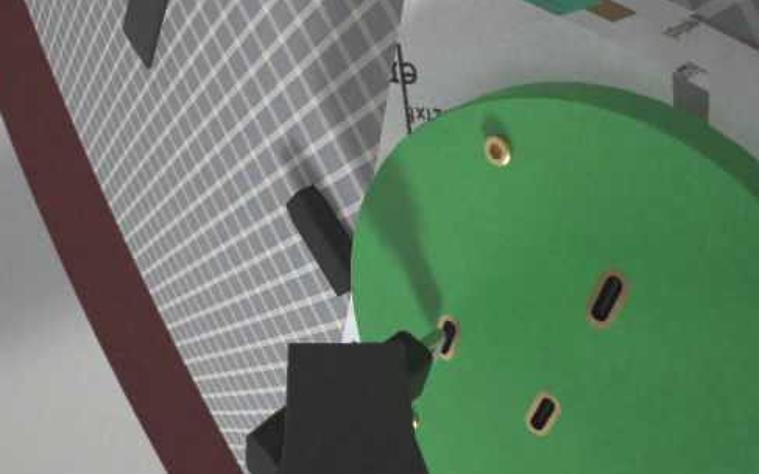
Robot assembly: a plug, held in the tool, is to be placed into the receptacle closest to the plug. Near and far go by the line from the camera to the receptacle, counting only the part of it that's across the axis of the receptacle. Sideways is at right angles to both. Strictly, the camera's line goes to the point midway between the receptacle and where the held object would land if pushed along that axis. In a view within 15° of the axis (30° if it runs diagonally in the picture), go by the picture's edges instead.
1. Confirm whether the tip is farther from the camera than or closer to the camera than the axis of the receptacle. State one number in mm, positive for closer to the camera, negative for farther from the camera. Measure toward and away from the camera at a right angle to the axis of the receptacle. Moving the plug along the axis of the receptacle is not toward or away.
0

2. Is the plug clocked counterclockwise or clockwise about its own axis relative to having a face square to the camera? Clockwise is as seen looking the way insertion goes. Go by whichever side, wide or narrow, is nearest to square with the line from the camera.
Counterclockwise

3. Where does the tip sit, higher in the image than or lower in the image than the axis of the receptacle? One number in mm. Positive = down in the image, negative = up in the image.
0
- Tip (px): [437, 343]
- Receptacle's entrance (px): [446, 337]
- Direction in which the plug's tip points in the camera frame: [0.75, -0.32, 0.58]
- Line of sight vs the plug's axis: 53 degrees
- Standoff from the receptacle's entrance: 2 mm
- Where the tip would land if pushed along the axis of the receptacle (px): [445, 337]
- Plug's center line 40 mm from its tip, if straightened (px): [261, 464]
